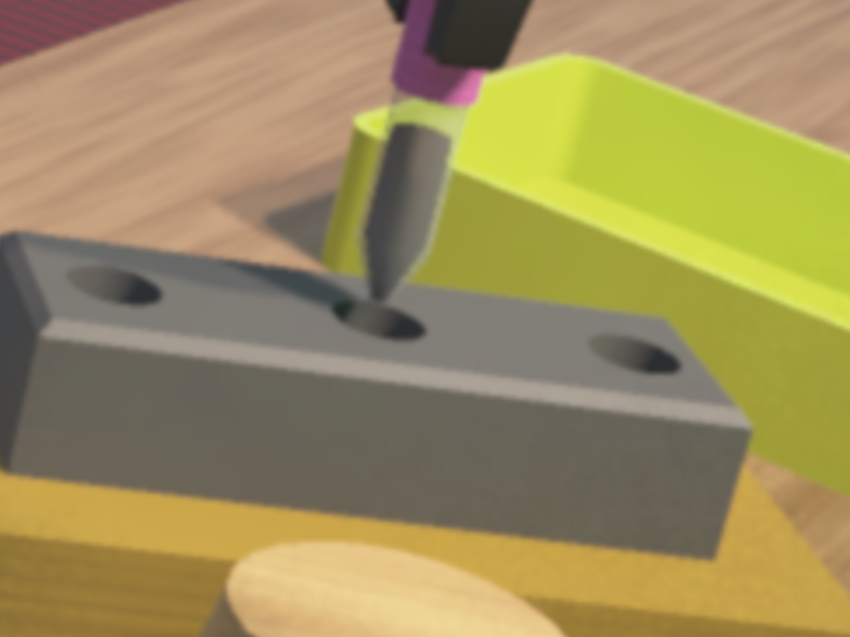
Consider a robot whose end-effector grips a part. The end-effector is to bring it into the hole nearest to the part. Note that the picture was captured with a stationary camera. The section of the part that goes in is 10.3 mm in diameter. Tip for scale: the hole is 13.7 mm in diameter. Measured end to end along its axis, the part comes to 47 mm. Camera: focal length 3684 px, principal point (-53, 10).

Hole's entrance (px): (378, 320)
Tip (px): (377, 303)
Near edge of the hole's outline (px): (374, 336)
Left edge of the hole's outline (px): (331, 308)
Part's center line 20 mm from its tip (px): (411, 173)
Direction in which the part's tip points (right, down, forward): [-0.20, 0.93, 0.31]
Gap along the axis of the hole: 1.9 mm
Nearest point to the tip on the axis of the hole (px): (381, 308)
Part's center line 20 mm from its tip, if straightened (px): (410, 172)

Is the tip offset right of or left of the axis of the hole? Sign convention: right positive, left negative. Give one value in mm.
-0.7

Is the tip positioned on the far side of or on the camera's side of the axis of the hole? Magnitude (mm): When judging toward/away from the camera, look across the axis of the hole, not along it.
1.3 mm to the far side

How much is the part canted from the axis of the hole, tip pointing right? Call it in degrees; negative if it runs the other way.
0
